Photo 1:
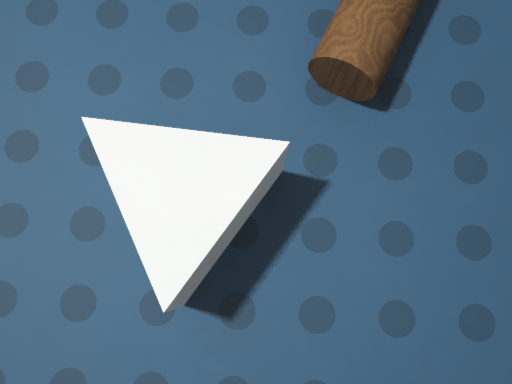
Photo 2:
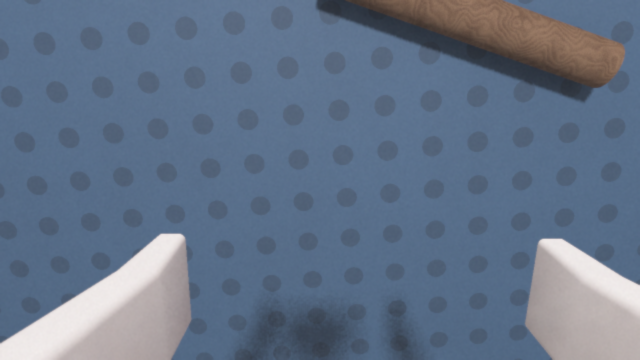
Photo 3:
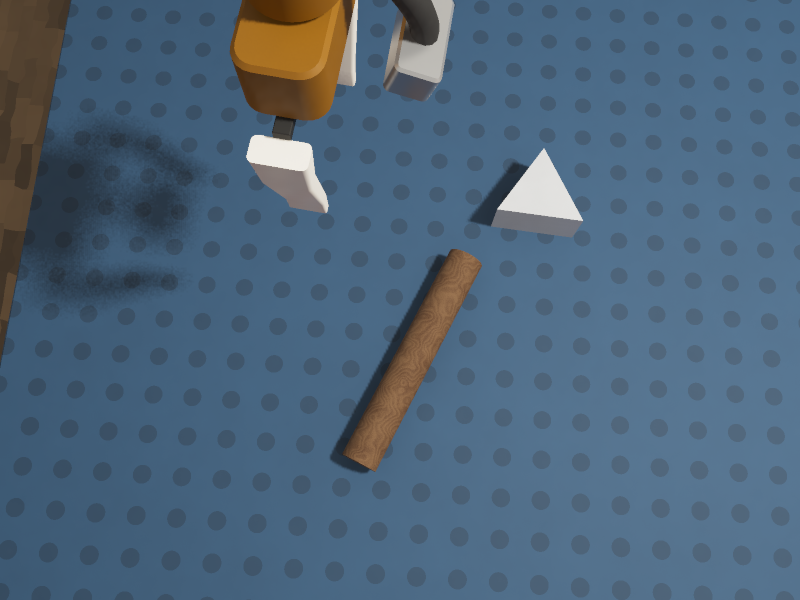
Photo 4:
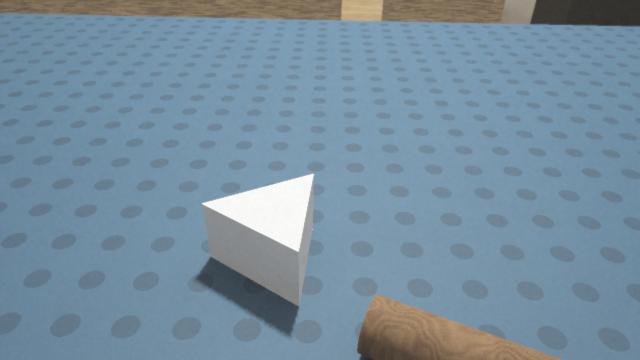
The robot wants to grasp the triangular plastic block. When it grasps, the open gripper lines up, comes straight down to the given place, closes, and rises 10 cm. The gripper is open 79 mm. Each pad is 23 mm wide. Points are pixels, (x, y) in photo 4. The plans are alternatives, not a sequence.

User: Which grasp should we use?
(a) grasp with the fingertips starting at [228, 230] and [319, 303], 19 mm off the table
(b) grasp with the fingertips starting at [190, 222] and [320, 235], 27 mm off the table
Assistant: (b)
